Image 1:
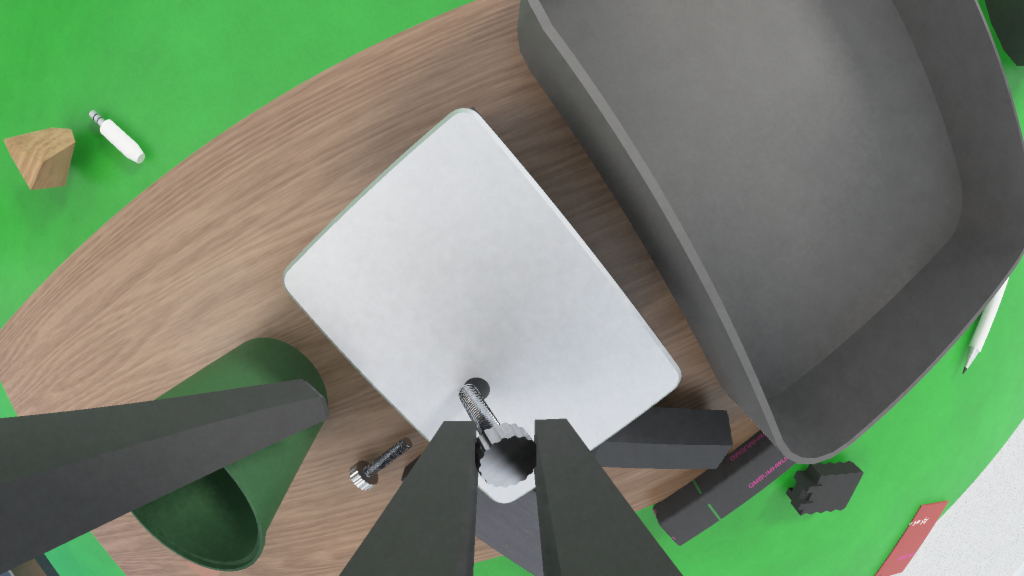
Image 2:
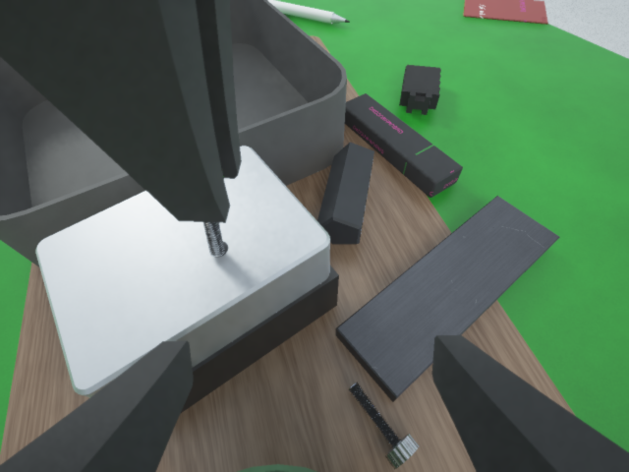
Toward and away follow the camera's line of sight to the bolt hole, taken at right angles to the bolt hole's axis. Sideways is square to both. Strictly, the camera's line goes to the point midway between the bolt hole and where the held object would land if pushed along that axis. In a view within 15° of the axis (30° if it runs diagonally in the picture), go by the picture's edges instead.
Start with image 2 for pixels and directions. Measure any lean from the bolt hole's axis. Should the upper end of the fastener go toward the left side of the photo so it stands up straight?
Yes

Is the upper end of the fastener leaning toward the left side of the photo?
No

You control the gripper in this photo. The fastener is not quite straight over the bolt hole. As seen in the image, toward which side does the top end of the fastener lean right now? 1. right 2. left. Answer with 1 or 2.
1

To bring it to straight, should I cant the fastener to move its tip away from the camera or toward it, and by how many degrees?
Tip away from the camera, 15°

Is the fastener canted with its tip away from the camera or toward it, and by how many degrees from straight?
Tip toward the camera, 15°

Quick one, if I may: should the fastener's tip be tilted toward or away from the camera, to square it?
Away

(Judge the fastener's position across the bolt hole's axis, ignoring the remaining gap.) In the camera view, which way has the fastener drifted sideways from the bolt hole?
To the left

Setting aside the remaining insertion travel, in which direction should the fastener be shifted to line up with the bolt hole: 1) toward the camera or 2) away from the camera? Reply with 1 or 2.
2
